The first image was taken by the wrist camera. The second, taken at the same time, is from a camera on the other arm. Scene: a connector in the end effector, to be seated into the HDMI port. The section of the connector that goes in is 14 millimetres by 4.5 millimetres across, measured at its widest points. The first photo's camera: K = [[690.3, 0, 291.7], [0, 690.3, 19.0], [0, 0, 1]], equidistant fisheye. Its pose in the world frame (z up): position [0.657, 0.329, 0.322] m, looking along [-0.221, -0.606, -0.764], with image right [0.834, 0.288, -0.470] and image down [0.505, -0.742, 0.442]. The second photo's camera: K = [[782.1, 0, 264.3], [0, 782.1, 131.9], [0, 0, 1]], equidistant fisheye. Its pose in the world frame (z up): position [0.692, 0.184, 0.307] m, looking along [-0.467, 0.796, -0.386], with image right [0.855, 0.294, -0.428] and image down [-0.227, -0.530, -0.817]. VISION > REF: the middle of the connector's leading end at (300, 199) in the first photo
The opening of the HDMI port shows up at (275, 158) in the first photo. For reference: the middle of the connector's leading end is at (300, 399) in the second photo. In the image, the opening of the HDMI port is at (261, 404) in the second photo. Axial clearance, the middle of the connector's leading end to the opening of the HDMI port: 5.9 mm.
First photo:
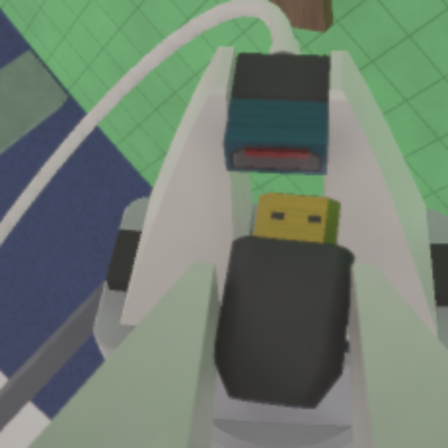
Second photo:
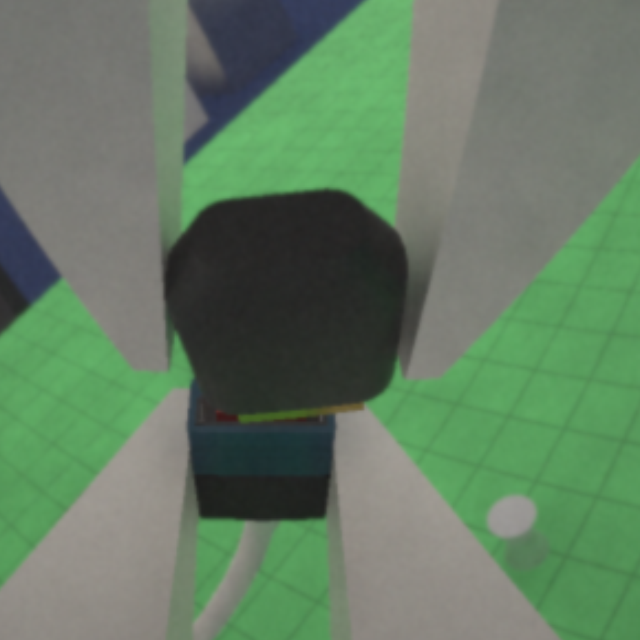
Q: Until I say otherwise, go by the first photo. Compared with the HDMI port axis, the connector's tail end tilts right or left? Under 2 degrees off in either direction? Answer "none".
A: left
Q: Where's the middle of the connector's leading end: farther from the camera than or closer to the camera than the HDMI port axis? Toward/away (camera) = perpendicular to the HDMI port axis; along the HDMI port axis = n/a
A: farther
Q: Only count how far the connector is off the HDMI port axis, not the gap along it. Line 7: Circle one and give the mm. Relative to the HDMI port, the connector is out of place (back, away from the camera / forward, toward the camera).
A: Back, away from the camera, 3.4 mm
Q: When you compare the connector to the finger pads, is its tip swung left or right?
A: right
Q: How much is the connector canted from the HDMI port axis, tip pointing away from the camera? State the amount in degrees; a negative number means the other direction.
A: -15.2
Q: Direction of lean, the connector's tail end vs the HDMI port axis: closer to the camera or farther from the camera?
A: farther
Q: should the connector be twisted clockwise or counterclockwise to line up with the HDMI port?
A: clockwise
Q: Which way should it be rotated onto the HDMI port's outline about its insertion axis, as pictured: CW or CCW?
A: CW
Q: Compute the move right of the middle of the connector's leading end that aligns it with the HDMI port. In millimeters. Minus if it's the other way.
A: -4.7
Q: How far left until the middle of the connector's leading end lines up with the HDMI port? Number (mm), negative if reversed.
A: 4.7
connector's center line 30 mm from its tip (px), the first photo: (276, 371)
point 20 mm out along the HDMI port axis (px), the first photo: (267, 256)
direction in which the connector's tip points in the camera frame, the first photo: [0.13, -0.80, 0.59]
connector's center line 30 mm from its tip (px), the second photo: (283, 263)
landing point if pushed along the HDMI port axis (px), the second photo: (299, 428)
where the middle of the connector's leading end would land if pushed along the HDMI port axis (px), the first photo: (301, 172)
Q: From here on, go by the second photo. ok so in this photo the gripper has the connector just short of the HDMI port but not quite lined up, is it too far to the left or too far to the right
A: too far to the right
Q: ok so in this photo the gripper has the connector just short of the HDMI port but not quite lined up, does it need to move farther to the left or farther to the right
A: farther to the left
